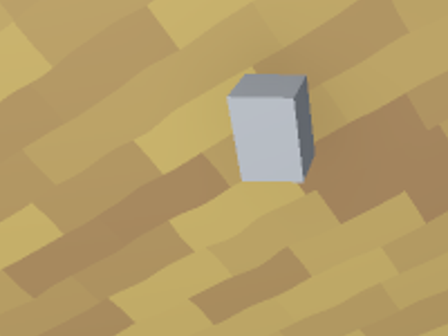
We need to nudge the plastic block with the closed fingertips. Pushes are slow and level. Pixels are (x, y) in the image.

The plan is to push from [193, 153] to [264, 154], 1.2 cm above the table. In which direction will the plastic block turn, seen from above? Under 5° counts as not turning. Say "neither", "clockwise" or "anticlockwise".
anticlockwise
